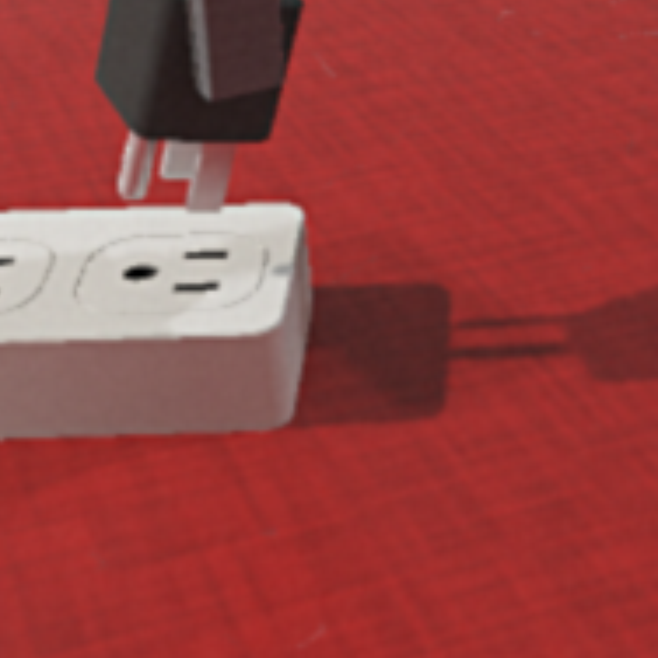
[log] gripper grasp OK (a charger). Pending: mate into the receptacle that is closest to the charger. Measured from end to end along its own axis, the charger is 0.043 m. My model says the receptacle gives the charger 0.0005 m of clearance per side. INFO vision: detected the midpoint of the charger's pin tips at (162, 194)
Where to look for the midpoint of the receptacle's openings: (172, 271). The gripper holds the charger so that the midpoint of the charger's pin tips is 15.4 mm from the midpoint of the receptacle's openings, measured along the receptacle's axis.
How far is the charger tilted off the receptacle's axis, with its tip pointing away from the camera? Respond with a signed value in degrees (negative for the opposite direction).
5
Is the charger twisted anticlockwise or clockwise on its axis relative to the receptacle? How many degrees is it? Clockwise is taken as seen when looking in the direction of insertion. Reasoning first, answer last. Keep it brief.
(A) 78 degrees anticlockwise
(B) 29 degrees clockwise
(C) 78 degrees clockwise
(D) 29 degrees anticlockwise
Across its tip, its midline runs from (118, 194) to (205, 194)
Matched to the receptacle, that would run from (117, 182) to (208, 205)
So it's rolled about 29° anticlockwise
Final answer: D
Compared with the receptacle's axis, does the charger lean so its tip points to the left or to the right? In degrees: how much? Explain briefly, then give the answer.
Tip at (162, 194)
20 mm back along its center line: (185, 93)
If it were straight, that would be at (149, 88)
The difference has a component of 34.9 px to the right
At about 5.9 px/mm, that's 34.9 / 5.9 = 5.9 mm
Its back end leans asin(5.9 / 20) = 17° that way, so its tip points to the left
Final answer: 17 degrees left
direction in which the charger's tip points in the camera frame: [-0.28, 0.85, 0.44]
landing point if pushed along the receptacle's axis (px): (172, 271)
